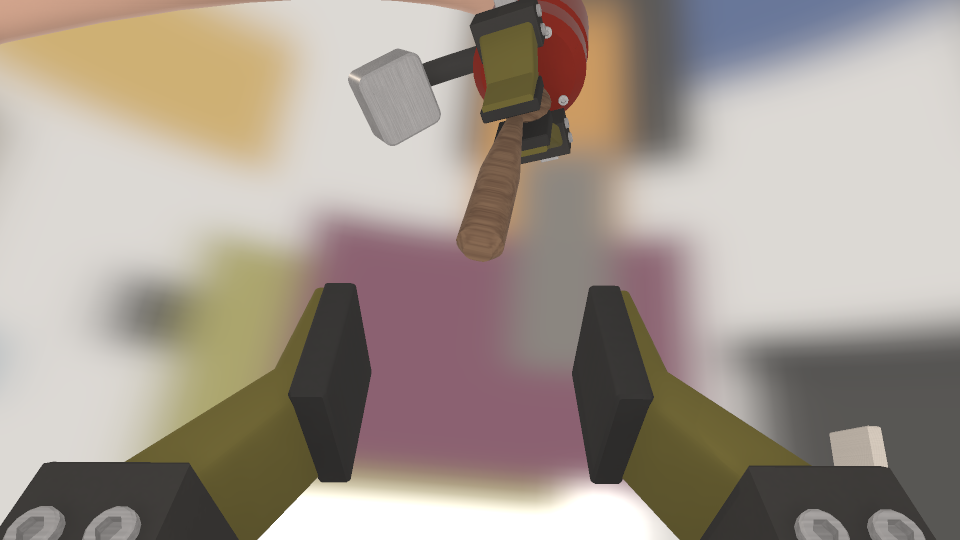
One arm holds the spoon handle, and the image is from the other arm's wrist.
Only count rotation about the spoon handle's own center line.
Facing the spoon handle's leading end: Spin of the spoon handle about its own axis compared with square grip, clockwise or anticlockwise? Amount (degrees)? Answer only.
clockwise, 26 degrees
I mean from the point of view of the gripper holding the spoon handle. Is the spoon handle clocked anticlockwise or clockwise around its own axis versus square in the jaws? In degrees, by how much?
anticlockwise, 26 degrees
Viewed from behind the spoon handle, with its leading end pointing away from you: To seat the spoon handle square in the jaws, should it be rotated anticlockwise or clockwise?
clockwise
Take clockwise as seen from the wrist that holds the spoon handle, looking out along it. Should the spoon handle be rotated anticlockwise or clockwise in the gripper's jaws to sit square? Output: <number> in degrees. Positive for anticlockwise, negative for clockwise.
-26
